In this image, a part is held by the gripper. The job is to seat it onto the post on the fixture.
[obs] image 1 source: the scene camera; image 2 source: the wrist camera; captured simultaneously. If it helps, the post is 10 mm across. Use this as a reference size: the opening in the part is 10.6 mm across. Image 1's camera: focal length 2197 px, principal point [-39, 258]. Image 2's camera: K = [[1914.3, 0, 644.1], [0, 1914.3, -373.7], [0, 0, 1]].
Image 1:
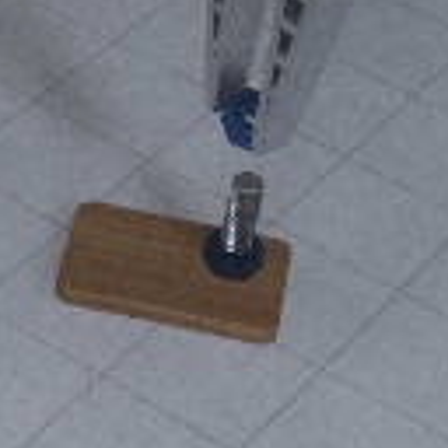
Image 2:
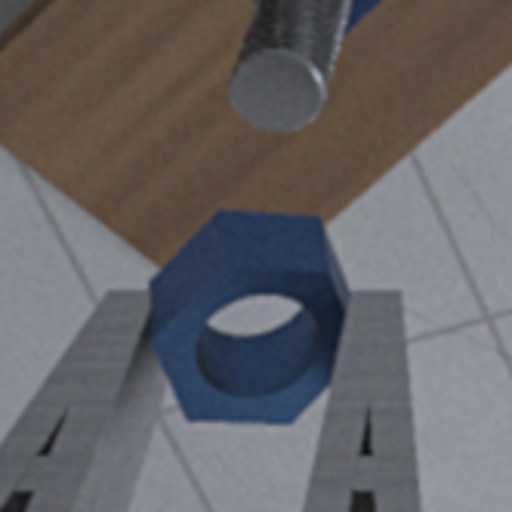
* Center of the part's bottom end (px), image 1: [249, 130]
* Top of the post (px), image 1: [249, 181]
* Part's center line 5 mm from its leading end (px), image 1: [255, 119]
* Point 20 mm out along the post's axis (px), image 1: [260, 128]
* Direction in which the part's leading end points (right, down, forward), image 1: [-0.22, 0.58, 0.78]
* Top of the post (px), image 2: [276, 92]
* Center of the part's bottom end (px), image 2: [251, 285]
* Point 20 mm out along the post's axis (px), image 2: [236, 217]
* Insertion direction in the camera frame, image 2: [0.00, -0.34, 0.94]
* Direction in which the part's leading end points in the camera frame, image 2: [-0.25, -0.32, 0.91]
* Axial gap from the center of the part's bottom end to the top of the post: 22.2 mm
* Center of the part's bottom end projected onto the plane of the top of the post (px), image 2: [293, 141]
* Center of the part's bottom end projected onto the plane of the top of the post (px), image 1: [236, 189]

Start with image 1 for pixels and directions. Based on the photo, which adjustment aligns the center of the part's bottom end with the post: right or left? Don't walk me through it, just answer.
Right

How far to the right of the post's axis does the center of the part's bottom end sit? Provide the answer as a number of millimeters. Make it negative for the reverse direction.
-3.0

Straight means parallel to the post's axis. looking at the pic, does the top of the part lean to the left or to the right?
right

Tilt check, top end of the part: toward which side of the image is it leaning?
Right

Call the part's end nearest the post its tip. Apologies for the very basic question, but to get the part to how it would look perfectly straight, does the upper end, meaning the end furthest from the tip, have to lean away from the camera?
Yes

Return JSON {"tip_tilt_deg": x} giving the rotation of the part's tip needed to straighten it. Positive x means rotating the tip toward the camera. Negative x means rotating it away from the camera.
{"tip_tilt_deg": 9.9}

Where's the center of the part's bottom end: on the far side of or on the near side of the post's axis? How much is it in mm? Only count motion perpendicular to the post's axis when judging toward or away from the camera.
5.1 mm to the near side

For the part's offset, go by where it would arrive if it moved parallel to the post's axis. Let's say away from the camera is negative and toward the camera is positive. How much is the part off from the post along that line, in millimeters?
+5.1 mm
